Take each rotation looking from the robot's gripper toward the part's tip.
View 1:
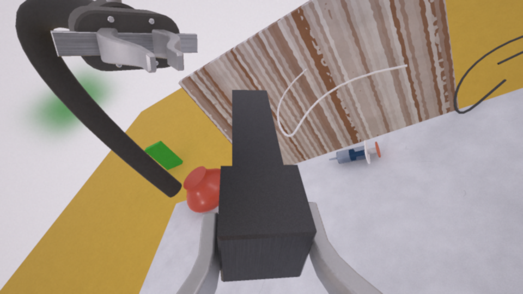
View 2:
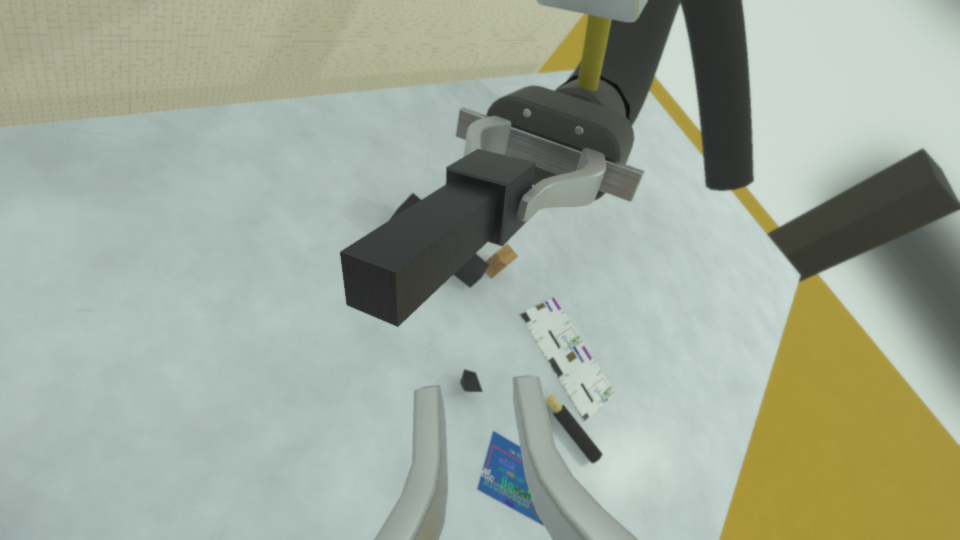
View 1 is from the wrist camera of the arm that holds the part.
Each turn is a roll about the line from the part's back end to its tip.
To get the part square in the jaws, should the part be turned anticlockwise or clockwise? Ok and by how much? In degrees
7° anticlockwise
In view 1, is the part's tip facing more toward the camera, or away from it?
away
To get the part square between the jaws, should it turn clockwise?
no
